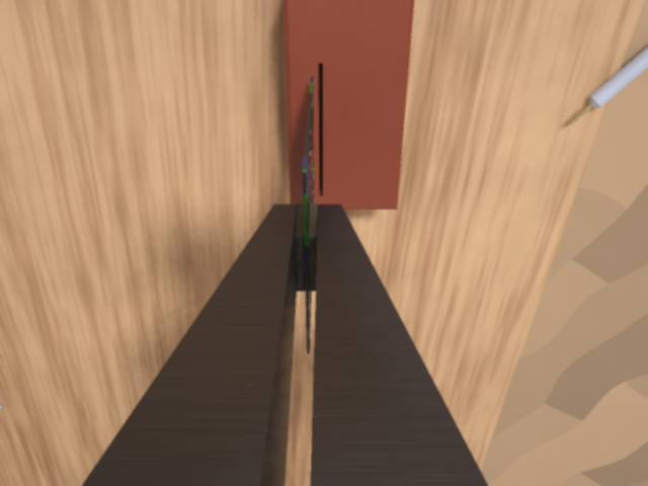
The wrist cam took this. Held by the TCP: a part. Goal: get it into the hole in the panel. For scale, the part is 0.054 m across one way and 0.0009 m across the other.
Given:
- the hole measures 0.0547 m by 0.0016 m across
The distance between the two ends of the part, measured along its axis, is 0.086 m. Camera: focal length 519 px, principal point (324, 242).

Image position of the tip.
(312, 147)

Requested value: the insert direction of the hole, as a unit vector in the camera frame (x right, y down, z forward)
[0.00, -0.52, 0.85]

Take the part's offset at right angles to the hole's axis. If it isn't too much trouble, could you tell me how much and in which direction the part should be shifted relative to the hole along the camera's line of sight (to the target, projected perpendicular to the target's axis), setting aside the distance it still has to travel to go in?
2.7 mm toward the camera

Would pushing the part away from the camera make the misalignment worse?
Yes

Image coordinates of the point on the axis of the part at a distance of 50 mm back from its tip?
(309, 206)

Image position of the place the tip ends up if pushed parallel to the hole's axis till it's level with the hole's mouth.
(313, 140)

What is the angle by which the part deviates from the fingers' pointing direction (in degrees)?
0 degrees

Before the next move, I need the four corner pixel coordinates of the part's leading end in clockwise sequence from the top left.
(310, 80), (313, 80), (314, 206), (312, 206)

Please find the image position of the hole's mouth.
(320, 134)

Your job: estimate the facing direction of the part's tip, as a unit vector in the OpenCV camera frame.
[0.00, -0.52, 0.85]

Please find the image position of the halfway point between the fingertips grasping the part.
(308, 229)
